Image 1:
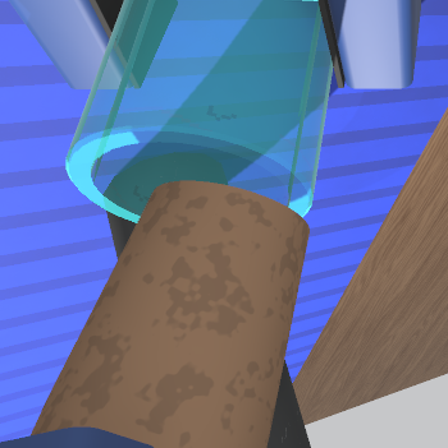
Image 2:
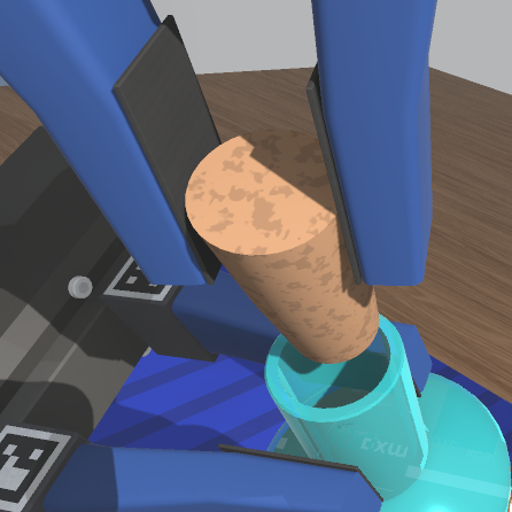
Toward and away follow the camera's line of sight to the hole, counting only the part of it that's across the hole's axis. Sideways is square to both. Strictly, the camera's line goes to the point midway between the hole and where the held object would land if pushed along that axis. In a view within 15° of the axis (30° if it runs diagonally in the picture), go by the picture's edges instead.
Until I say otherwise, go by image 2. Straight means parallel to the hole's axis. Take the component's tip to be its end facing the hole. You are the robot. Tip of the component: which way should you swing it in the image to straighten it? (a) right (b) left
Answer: b

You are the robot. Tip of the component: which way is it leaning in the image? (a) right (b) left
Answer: a

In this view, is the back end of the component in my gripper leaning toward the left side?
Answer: Yes

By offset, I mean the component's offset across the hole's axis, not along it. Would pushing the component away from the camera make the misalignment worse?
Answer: Yes

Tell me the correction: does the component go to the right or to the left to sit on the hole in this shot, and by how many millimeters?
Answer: To the left, 2.2 millimeters

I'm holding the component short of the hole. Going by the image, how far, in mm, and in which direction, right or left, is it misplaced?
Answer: 2.2 mm, right

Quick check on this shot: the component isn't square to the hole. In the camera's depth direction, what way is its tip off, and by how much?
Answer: Away from the camera, 8°

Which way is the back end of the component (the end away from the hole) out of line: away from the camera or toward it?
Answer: Toward it

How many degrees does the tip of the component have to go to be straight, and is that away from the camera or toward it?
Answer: 8°, toward the camera
